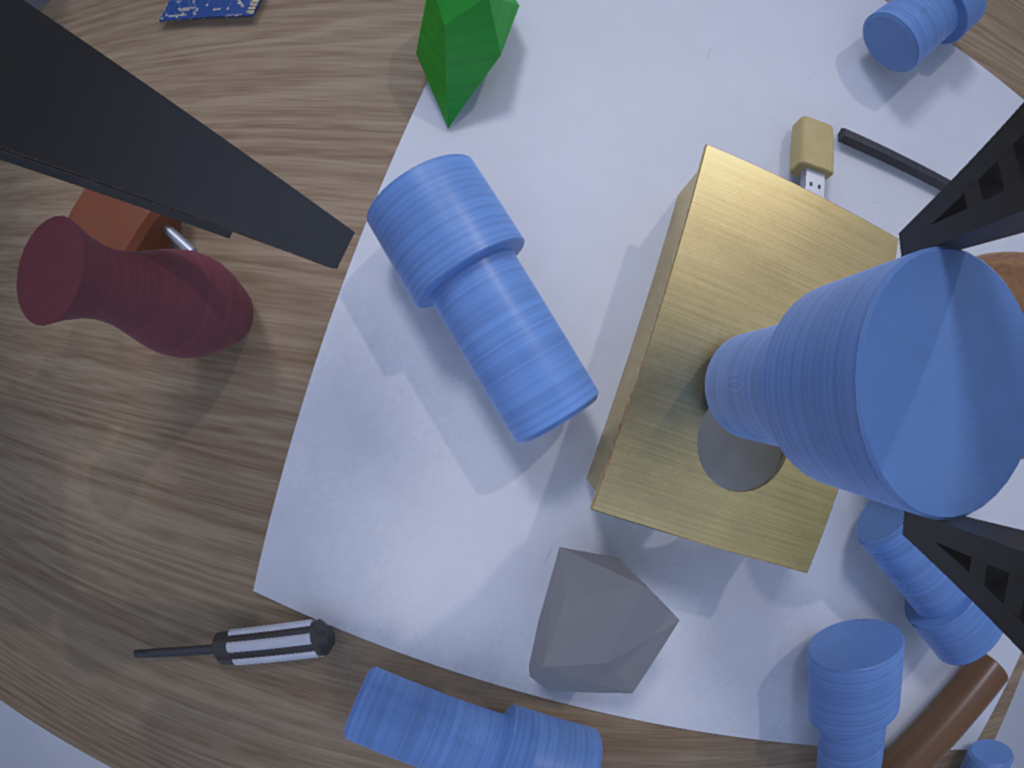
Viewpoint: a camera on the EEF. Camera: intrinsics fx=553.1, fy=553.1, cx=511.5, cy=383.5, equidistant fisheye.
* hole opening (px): [745, 440]
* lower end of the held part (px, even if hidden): [752, 385]
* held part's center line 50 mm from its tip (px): [848, 384]
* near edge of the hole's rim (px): [697, 436]
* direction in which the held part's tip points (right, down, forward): [0.04, 0.01, 1.00]
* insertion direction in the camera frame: [0.01, 0.01, 1.00]
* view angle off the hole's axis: 24°
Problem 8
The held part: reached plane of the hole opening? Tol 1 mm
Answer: no
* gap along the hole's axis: 4.6 mm
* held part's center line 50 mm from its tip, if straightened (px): [855, 384]
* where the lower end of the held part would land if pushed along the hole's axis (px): [745, 385]
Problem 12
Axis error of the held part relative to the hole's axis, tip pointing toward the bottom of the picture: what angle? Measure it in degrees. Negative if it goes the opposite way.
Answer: 0
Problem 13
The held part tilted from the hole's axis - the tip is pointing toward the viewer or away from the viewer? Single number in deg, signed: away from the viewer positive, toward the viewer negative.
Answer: +2
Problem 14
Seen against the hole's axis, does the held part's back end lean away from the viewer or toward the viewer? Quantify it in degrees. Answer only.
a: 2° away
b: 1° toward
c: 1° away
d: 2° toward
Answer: d
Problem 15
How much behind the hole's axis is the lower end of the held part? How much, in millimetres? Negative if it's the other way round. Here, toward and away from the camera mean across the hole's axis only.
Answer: -1.7
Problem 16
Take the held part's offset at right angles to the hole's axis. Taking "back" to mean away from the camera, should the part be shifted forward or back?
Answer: back
